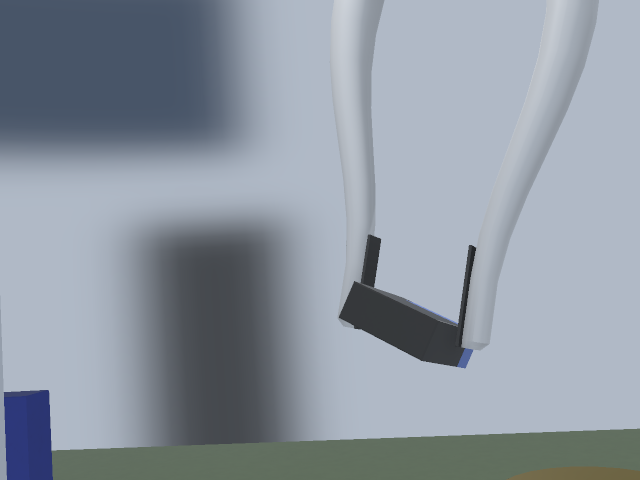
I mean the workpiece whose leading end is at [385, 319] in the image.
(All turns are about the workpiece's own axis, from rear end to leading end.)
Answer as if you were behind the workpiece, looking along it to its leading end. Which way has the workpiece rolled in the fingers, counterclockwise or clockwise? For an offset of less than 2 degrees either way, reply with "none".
Counterclockwise
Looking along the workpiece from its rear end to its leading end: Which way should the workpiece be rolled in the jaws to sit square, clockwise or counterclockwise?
Clockwise
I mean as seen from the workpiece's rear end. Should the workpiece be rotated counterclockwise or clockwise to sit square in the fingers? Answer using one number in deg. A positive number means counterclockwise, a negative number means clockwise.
-15
